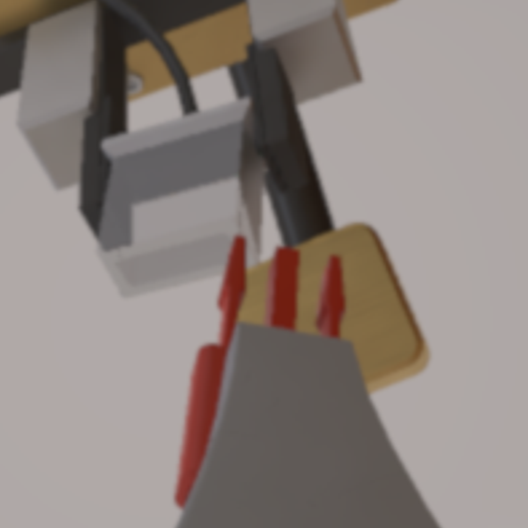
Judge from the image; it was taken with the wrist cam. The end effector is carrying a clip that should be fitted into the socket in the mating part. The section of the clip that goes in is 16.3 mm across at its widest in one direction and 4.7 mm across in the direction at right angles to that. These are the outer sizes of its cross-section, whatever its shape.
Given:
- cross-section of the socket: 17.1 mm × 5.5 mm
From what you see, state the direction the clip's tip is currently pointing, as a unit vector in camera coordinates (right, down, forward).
[0.11, -0.69, 0.72]
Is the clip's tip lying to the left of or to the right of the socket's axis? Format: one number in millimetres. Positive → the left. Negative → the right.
-15
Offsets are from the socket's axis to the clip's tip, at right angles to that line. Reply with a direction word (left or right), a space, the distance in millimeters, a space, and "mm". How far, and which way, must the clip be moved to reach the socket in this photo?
left 15 mm
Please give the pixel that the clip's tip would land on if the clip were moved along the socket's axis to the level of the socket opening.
[284, 232]
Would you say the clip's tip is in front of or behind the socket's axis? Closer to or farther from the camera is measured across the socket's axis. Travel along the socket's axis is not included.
In front
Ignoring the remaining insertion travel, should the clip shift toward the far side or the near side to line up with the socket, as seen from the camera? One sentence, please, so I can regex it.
It should shift toward the far side.
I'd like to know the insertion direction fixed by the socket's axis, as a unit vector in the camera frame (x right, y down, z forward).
[0.08, -0.71, 0.70]
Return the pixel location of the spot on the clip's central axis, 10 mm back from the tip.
[280, 308]
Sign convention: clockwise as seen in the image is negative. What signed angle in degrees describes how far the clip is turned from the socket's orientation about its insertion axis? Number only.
-33
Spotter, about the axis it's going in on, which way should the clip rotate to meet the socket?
Counterclockwise
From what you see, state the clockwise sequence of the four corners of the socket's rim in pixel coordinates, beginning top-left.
[114, 261], [226, 231], [240, 260], [130, 287]
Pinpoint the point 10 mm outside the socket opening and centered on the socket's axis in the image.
[171, 310]
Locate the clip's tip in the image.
[284, 258]
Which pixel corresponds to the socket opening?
[177, 260]
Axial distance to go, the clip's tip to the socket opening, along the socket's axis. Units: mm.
5 mm
